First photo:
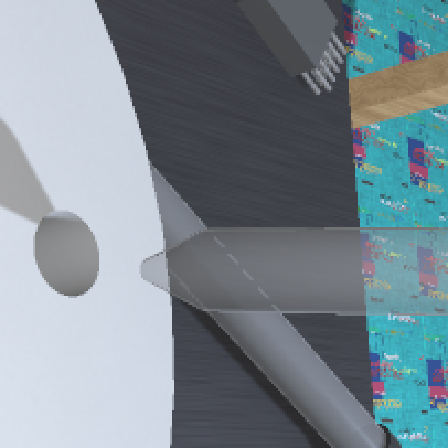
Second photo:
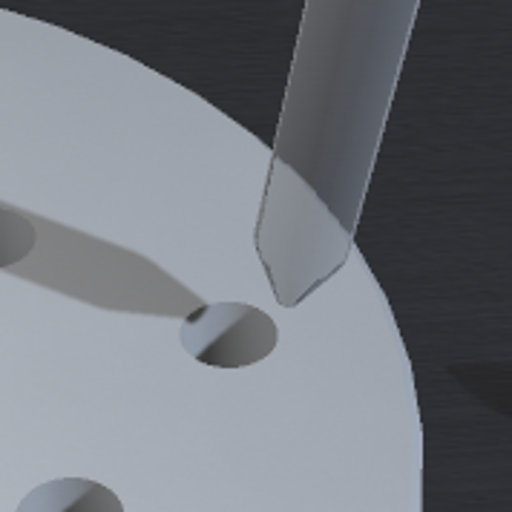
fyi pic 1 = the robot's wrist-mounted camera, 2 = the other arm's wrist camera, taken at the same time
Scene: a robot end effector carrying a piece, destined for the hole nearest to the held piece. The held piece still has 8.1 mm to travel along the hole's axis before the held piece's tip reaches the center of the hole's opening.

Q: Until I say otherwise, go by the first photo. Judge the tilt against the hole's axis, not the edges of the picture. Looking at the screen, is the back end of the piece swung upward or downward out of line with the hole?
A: downward
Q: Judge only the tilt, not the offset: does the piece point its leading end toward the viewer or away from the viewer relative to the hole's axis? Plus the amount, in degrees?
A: Toward, 4.7 deg
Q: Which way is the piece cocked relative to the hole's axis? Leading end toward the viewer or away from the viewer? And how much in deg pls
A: Toward, 4.7 deg
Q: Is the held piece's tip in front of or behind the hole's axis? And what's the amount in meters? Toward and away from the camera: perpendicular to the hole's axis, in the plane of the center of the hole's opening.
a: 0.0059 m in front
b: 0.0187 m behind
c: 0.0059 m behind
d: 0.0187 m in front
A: c
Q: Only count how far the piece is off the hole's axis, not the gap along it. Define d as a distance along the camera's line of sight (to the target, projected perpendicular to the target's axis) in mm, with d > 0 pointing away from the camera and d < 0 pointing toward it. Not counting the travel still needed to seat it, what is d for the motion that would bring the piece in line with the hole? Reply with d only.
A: -5.9
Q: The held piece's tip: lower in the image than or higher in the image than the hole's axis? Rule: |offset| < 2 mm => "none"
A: Lower
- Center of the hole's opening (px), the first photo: (67, 253)
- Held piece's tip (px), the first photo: (146, 269)
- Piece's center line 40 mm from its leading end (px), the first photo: (398, 271)
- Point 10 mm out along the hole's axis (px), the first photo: (119, 240)
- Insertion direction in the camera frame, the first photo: [-0.86, 0.17, 0.48]
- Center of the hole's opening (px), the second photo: (228, 334)
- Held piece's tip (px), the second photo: (287, 298)
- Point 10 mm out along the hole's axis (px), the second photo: (228, 274)
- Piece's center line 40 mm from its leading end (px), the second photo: (347, 61)
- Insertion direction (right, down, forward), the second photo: [-0.08, 0.67, 0.74]
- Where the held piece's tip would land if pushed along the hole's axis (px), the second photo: (286, 346)
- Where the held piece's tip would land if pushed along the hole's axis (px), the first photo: (104, 279)
